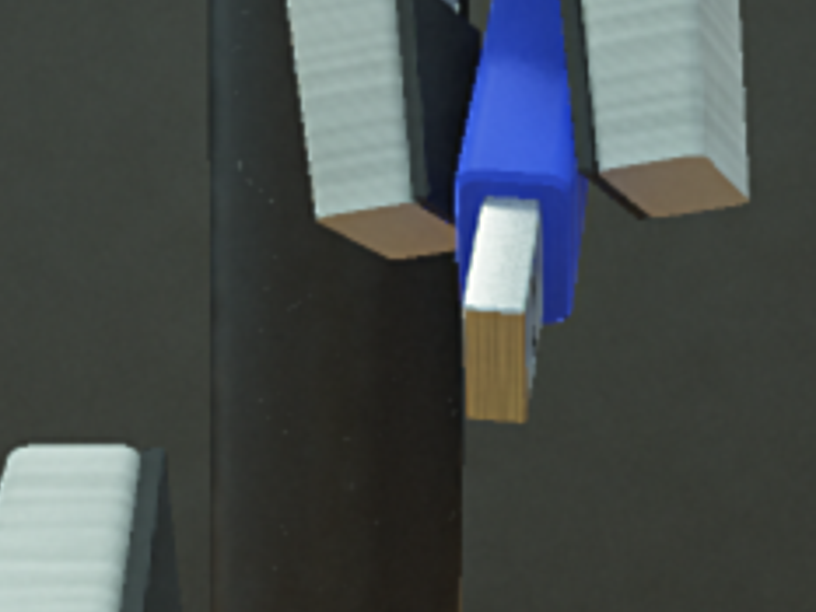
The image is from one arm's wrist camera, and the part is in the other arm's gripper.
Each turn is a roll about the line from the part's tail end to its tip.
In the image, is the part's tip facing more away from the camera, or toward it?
Toward
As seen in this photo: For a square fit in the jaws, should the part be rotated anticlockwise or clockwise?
Anticlockwise
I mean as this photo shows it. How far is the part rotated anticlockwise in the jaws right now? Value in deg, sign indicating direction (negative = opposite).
-17
